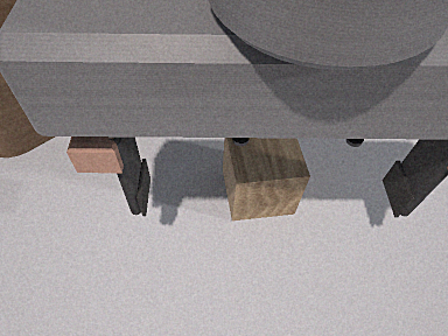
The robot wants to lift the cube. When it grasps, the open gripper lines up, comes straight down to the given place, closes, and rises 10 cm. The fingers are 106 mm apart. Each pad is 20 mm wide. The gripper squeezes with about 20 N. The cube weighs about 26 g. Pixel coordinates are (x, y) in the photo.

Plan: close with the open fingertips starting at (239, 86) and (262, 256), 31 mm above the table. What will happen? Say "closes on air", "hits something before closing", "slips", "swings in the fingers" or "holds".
holds
